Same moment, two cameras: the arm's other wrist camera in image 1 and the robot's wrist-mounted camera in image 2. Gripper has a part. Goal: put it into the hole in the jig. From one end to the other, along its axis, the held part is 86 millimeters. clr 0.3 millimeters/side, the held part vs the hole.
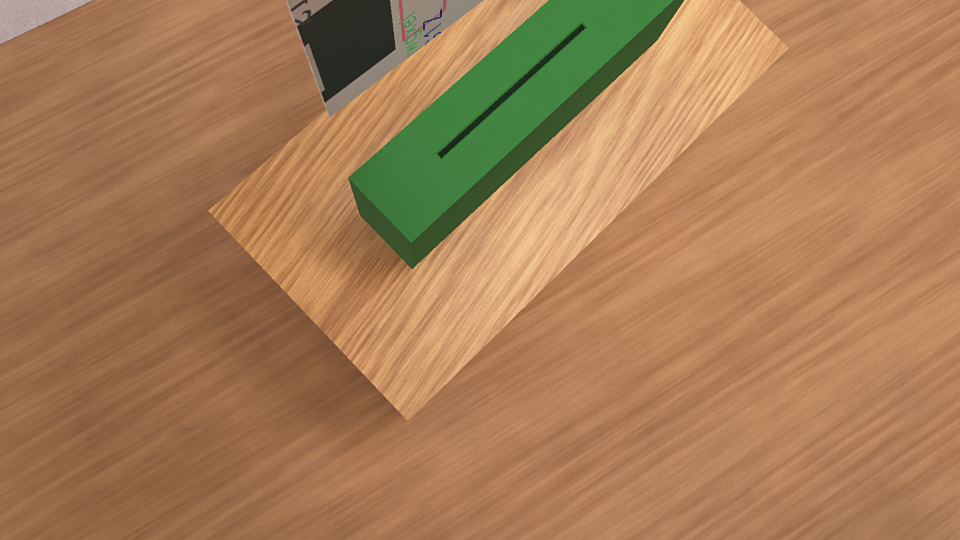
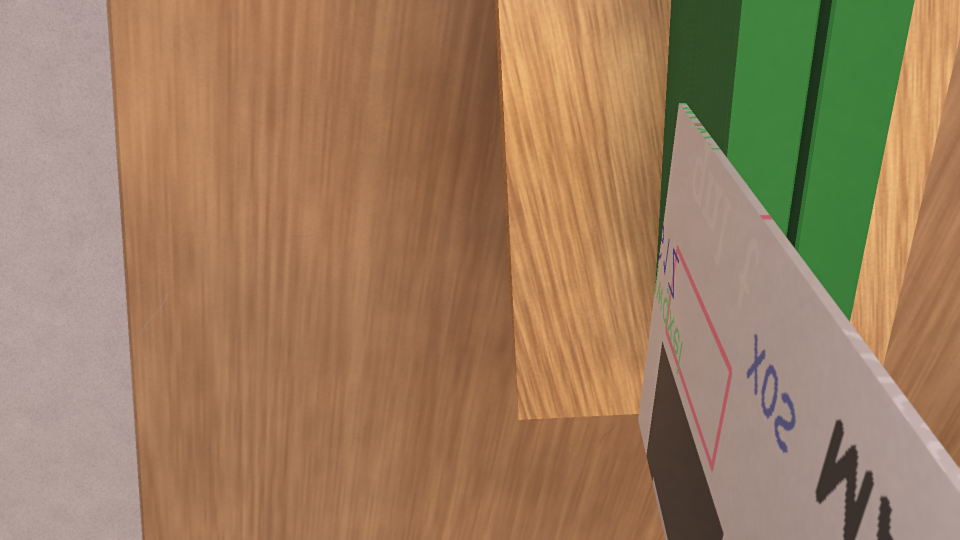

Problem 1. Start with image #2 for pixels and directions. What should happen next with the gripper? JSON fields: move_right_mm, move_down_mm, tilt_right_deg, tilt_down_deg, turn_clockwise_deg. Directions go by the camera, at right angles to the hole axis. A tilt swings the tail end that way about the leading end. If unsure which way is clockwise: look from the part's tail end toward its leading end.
{"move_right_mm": 21.6, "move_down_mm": -16.7, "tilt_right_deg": 2, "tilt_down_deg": 0, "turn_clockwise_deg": -4}
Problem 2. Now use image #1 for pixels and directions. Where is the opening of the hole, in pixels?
(513, 88)
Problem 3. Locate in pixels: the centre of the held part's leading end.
(412, 52)
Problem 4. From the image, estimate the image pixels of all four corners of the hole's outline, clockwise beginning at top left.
(439, 151), (579, 24), (583, 28), (443, 155)
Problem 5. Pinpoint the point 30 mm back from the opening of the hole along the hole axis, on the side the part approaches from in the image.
(530, 35)
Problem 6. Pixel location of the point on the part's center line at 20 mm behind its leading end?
(409, 10)
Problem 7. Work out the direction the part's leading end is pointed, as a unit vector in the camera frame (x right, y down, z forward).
[-0.05, 0.19, 0.98]
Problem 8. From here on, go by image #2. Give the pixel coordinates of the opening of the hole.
(804, 156)
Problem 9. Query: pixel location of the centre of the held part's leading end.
(659, 278)
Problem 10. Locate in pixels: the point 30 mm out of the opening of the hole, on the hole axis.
(906, 244)
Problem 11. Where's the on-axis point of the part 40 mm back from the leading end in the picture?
(725, 465)
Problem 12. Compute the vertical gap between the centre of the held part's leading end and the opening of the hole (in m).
0.008 m
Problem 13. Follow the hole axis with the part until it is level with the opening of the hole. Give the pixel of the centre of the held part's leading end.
(648, 255)
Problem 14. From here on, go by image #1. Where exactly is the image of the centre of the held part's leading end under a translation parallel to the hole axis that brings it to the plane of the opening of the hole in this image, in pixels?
(412, 65)
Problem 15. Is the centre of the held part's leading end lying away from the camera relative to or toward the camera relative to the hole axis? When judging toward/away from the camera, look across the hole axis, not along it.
Away
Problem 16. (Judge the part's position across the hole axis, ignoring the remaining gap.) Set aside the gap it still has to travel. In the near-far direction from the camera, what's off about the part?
It's too far from the camera.
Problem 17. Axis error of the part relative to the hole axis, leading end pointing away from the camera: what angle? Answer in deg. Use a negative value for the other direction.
-1
